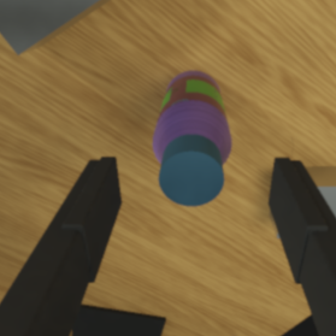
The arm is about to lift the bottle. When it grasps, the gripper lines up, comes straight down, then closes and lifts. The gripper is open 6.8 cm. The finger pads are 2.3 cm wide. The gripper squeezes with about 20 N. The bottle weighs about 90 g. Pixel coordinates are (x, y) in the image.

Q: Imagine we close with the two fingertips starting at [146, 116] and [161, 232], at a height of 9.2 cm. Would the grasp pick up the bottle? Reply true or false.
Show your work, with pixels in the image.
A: Way in: clear.
The fingers overlap it by 1.8 cm from their tips.
They only catch its edge, so the first finger pushes it aside.
Answer: false
